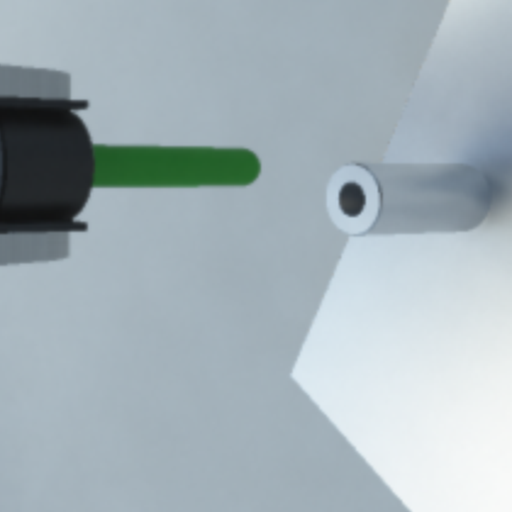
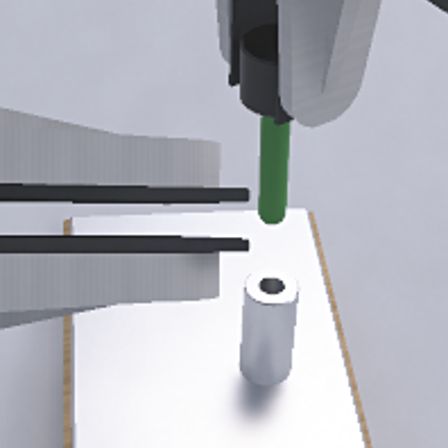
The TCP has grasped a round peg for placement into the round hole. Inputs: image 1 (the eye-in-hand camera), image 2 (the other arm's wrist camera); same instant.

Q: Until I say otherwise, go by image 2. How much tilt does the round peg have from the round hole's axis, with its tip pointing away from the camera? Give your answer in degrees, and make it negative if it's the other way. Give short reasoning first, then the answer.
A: Tip at (271, 221)
30 mm back along its center line: (276, 109)
If it were straight, that would be at (280, 107)
The difference has a component of 2.0 px towards the camera
At about 2.75 px/mm, that's 2.0 / 2.75 = 0.7 mm
Its tail end leans asin(0.7 / 30) = 1° that way, so its tip points away from the camera
=> 1
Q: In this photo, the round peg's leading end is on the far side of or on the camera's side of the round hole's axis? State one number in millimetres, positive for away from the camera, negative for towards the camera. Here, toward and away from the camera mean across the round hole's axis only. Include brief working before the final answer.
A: Image 2: tip at (271, 221), round hole at (271, 285)
Image 1: tip at (255, 167), round hole at (351, 199)
Let g be the gap along the axis, d the offset away from image 2's camera, and s the offset to the right in image 2
s ≈ -1.1 mm
In image 2 it looks 13.9 mm out along the axis: 0.74 g + 0.67 d = 13.9
In image 1 it looks -5.3 mm across the axis (down is positive): 0.75 d - 0.66 s = -5.3
Solving: g = 26.1 mm, d = -8.0 mm
=> -8.0
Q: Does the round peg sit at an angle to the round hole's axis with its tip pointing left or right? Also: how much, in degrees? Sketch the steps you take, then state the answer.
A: Tip at (271, 221)
30 mm back along its center line: (276, 109)
If it were straight, that would be at (280, 107)
The difference has a component of 4.3 px left
At about 4.93 px/mm, that's 4.3 / 4.93 = 0.9 mm
Its tail end leans asin(0.9 / 30) = 2° that way, so its tip points right
=> 2° right
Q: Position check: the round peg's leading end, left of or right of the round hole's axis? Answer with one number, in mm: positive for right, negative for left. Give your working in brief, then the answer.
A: Tip at (271, 221), round hole at (271, 285)
Gap along the axis ≈ 25.9 mm
Pushed straight in, it lands at (265, 308)
Its miss has a component of 4.9 px left
Scale that way ≈ 4.27 px/mm
Offset = 4.9 / 4.27 = 1.1 mm
=> -1.1
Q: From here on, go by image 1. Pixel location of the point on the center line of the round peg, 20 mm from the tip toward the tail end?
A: (148, 166)
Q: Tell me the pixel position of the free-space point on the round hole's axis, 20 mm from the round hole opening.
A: (261, 200)
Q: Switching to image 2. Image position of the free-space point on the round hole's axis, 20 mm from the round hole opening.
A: (277, 220)
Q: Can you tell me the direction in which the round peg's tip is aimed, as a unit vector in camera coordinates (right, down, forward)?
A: [0.02, 0.76, 0.65]
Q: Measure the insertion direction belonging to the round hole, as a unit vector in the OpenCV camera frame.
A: [-0.02, 0.77, 0.64]
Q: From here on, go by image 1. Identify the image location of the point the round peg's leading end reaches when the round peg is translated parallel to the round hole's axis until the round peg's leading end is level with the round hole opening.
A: (377, 168)
